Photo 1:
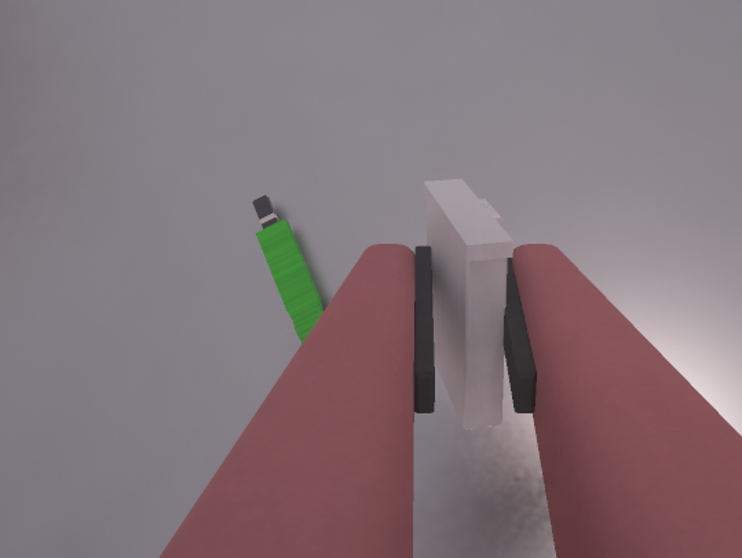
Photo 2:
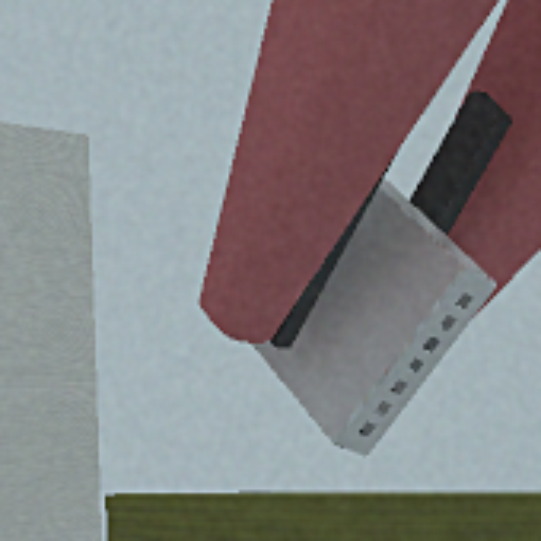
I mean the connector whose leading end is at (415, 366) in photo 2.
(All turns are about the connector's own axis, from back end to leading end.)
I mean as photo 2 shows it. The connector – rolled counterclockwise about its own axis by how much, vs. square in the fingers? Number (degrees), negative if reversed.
-13
